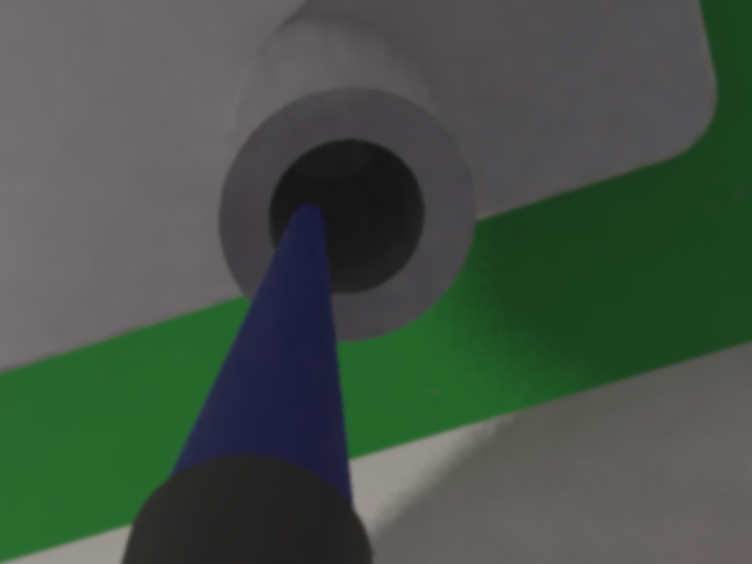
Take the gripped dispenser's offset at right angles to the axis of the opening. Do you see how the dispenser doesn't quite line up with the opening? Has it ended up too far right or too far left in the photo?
It's ended up too far left.
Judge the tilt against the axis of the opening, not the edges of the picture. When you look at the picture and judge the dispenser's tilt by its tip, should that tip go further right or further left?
The tip should go further left.
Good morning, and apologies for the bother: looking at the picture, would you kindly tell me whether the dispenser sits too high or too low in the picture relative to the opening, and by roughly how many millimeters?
Too high, by 1.0 mm
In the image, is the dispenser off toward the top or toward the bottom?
Top
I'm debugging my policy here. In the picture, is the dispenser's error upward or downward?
Upward
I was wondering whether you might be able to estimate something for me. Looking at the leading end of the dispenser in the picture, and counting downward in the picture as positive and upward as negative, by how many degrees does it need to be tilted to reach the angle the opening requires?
+9°
